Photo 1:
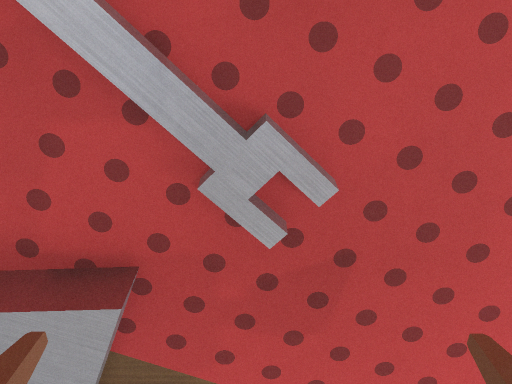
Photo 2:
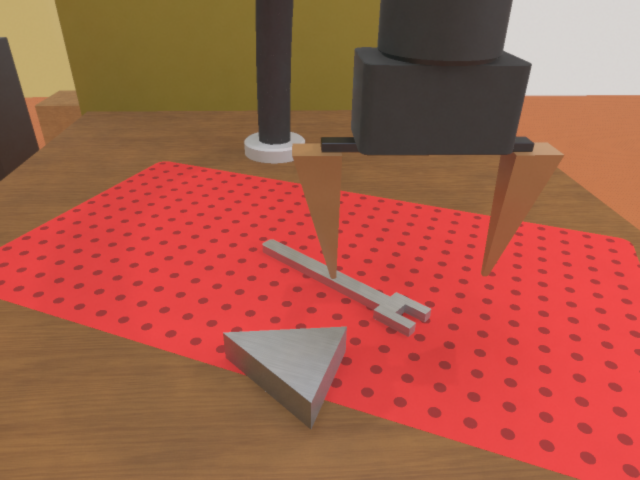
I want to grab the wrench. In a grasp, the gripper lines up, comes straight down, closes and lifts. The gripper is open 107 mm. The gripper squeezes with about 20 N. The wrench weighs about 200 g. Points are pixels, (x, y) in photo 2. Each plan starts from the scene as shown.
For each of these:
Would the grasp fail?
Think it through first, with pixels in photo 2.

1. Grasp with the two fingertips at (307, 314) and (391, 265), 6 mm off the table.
Way in: clear.
The fingers overlap it by 3 mm from their tips.
Width at the pads: 14 mm
Once gripped, the pads press on it about 5° from head-on.
Weight: about 200 g
Center of mass: (341, 283), 13 mm horizontally from the middle of where it's gripped
The pads can hold that.
Answer: No

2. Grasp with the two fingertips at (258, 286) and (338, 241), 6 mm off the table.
Way in: clear.
The fingers overlap it by 3 mm from their tips.
Width at the pads: 14 mm
Once gripped, the pads press on it head-on.
Weight: about 200 g
Center of mass: (341, 283), 48 mm horizontally from the middle of where it's gripped
The pads can hold that.
Answer: No

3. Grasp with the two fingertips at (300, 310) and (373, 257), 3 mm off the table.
Way in: clear.
The fingers overlap it by 5 mm from their tips.
Width at the pads: 14 mm
Once gripped, the pads press on it head-on.
Weight: about 200 g
Center of mass: (341, 283), 3 mm horizontally from the middle of where it's gripped
The pads can hold that.
Answer: No

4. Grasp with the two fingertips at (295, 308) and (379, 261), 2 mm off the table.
Way in: clear.
The fingers overlap it by 6 mm from their tips.
Width at the pads: 14 mm
Once gripped, the pads press on it about 5° from head-on.
Weight: about 200 g
Center of mass: (341, 283), 2 mm horizontally from the middle of where it's gripped
The pads can hold that.
Answer: No
